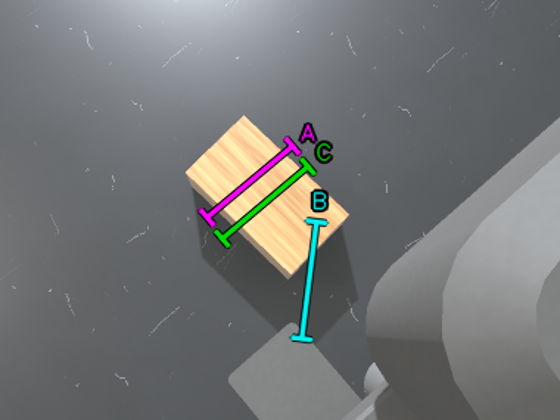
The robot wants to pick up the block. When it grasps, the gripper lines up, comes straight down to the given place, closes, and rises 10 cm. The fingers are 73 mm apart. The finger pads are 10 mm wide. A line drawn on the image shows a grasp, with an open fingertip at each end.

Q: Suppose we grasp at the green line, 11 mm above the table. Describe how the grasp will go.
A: It's held firmly, and lifts cleanly.
